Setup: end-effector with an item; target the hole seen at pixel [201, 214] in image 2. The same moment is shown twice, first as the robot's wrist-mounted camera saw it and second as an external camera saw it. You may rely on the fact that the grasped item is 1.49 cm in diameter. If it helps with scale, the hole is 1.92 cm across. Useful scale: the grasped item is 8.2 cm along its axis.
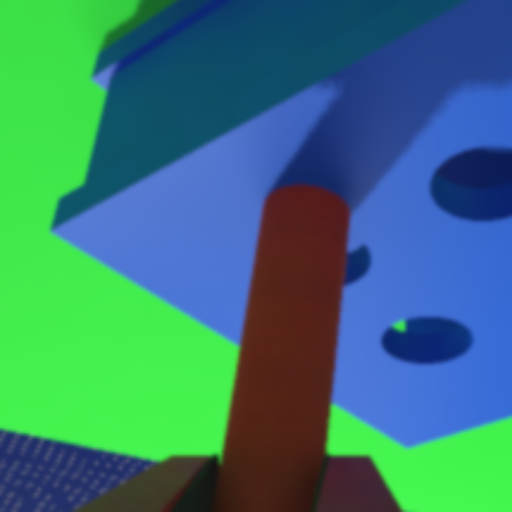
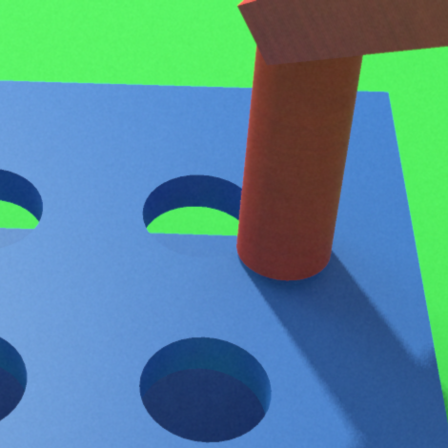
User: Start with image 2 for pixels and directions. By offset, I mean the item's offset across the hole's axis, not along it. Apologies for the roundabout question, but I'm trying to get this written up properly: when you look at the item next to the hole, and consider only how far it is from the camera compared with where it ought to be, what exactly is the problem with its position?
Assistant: It's too close to the camera

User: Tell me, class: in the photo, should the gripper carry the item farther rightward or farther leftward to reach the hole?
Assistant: It should carry it farther leftward.

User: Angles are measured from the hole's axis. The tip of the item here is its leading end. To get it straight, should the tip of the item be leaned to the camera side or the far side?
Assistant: Lean it 5° to the far side.

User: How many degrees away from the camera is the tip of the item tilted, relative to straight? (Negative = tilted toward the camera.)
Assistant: -5°

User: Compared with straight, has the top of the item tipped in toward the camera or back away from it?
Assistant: It has tipped 5 degrees back away from the camera.
